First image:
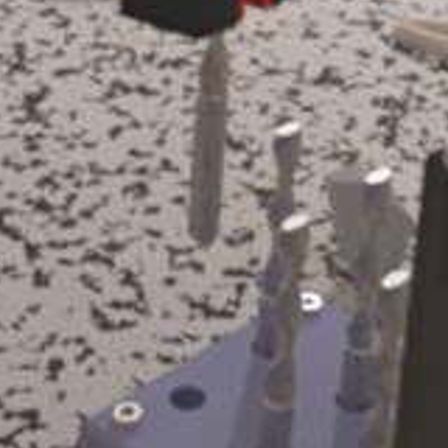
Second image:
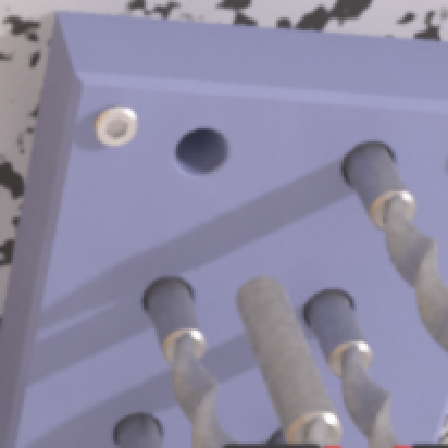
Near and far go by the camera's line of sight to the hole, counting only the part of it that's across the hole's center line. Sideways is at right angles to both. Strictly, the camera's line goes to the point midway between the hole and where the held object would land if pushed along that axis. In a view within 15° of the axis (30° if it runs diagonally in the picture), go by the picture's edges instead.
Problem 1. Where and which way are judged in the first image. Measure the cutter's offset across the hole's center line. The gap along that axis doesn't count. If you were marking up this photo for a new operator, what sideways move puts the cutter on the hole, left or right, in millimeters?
Left, 0.7 mm
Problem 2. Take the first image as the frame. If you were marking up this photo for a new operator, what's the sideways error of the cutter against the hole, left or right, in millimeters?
Right, 0.7 mm
